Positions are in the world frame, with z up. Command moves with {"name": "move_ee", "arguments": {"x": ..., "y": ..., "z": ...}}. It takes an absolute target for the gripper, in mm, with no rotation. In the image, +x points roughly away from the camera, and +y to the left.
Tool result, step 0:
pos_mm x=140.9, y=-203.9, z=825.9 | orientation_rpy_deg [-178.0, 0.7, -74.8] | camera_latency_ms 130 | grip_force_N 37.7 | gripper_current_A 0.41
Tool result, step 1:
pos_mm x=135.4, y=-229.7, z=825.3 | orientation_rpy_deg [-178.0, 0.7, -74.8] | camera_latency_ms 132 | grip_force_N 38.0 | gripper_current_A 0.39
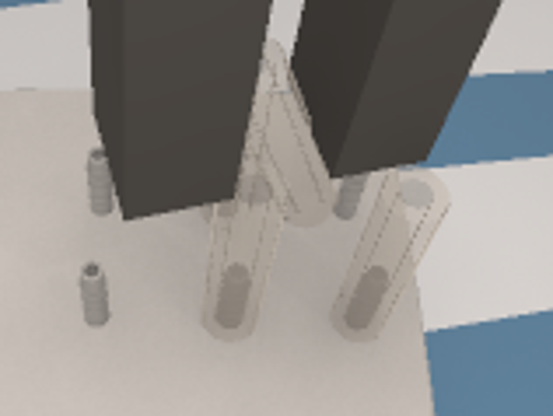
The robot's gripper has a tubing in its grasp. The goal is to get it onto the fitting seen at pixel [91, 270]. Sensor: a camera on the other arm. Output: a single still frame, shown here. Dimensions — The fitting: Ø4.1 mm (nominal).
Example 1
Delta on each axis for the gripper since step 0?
x=-5.5, y=-25.8, z=-0.6
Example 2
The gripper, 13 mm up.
{"name": "move_ee", "arguments": {"x": 135.4, "y": -229.7, "z": 838.3}}
